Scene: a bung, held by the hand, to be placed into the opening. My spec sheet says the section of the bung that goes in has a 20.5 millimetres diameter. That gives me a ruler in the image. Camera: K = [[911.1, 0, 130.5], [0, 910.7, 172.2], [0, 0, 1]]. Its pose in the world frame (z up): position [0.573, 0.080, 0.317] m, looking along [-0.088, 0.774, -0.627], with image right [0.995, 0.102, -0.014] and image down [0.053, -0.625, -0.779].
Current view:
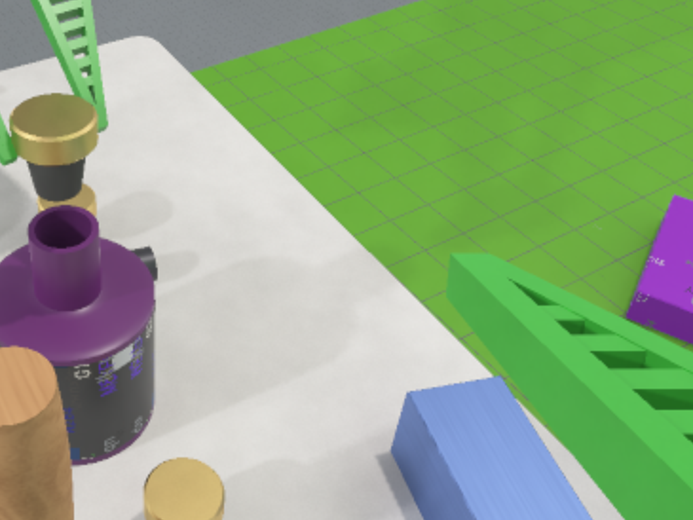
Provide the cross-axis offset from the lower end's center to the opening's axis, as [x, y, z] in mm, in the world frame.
[0.3, 1.1, 0.0]
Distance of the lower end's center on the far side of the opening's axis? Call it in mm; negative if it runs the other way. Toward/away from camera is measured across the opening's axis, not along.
-1.0
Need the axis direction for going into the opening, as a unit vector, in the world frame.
[0.00, 0.00, -1.00]
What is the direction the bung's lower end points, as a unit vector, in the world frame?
[0.00, -0.05, -1.00]
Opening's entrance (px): (63, 228)
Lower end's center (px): (58, 187)
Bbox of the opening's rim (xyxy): [34, 209, 92, 248]
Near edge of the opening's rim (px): (64, 248)
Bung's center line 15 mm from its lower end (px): (55, 151)
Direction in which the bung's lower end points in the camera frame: [0.01, 0.81, 0.59]
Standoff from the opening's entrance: 20.0 mm
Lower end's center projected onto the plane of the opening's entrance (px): (61, 230)
